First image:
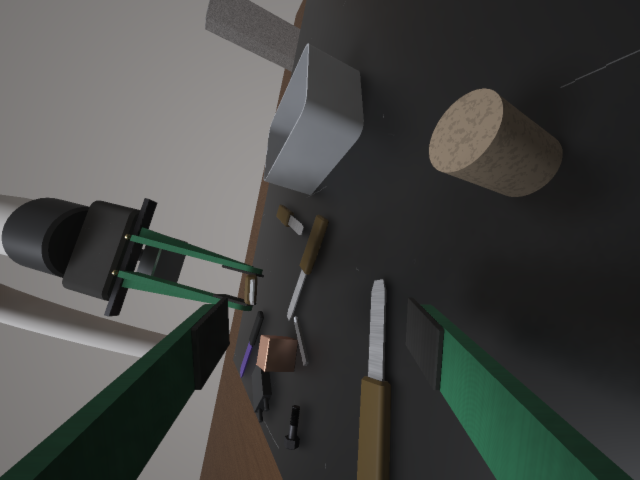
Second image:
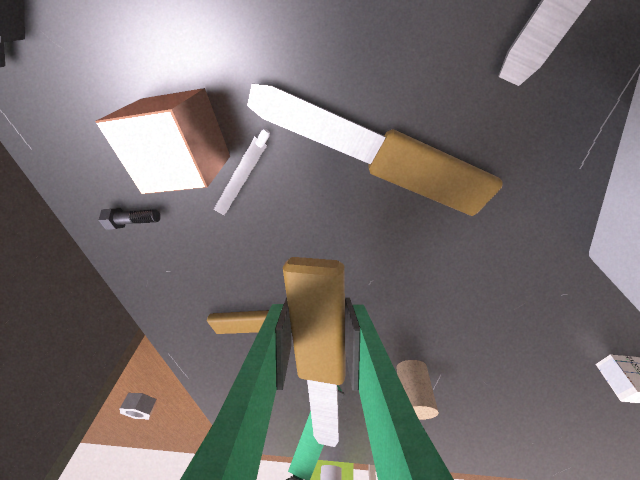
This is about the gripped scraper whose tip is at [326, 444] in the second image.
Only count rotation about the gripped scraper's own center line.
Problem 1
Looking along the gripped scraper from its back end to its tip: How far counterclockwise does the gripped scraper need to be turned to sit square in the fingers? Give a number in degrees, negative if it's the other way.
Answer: 13
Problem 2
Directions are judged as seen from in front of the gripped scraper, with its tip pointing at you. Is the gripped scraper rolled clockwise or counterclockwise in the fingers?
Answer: counterclockwise
